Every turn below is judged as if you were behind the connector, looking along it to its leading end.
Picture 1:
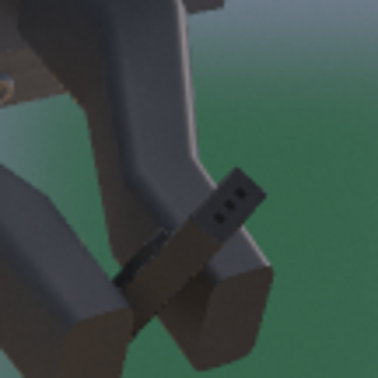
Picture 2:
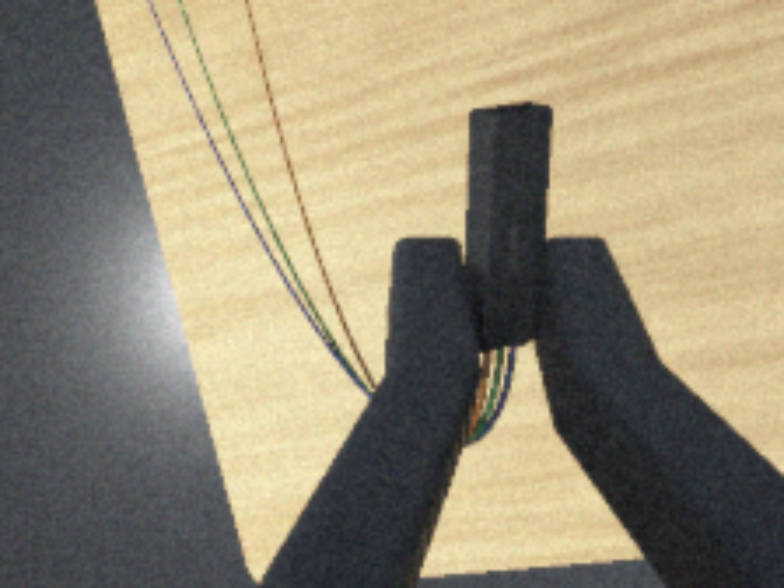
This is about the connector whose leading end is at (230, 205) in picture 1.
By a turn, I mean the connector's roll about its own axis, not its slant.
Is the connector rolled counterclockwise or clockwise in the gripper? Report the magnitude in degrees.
clockwise, 29°

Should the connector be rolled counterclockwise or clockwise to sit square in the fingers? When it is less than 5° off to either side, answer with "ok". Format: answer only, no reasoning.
counterclockwise
